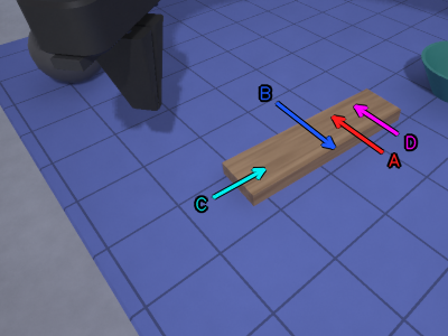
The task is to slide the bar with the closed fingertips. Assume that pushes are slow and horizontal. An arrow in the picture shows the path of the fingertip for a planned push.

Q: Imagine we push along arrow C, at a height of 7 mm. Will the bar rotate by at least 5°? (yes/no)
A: no
